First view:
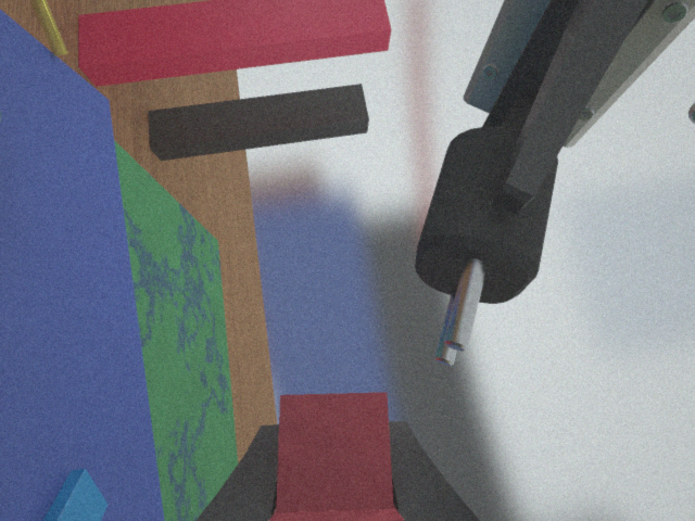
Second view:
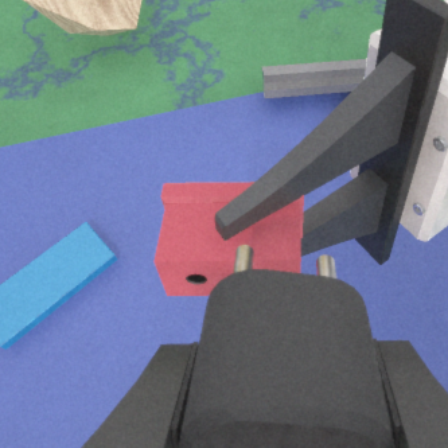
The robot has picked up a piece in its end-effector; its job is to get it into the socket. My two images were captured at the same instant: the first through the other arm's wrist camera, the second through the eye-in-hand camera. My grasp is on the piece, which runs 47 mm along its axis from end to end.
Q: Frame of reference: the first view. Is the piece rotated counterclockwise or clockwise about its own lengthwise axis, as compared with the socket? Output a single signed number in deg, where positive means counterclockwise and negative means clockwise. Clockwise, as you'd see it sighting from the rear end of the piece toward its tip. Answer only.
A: -9
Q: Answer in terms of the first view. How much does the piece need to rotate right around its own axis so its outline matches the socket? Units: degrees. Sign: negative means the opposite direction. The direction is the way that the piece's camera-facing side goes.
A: 9
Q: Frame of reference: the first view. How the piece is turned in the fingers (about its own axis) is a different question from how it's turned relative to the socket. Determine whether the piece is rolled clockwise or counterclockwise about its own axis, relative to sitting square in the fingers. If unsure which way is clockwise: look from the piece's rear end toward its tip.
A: Clockwise
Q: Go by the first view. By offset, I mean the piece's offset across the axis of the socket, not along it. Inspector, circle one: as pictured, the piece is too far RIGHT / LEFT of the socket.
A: Right
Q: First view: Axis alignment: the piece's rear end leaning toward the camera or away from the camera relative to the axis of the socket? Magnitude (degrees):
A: Away, 3°
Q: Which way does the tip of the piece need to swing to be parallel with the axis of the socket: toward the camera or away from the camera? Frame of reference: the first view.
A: Away
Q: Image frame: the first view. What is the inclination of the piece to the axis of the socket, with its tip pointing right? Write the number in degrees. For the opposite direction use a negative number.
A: -20
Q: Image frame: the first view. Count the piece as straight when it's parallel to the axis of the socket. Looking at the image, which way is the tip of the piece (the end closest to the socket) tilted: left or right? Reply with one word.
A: left
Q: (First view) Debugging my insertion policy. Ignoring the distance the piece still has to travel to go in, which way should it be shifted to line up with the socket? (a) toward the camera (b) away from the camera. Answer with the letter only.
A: b
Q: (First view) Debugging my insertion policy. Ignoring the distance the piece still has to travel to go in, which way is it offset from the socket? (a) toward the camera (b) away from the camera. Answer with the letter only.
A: a
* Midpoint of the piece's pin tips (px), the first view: (448, 356)
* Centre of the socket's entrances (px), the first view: (333, 394)
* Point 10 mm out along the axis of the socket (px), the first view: (333, 350)
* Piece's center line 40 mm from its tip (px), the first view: (488, 193)
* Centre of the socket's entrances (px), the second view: (230, 278)
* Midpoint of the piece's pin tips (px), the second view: (285, 255)
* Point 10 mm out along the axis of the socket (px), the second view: (228, 314)
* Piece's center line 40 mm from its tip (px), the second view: (285, 422)
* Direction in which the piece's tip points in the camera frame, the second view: [-0.02, -0.41, 0.91]
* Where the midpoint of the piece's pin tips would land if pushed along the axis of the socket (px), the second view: (285, 231)
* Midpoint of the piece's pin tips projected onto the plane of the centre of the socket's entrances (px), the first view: (452, 390)
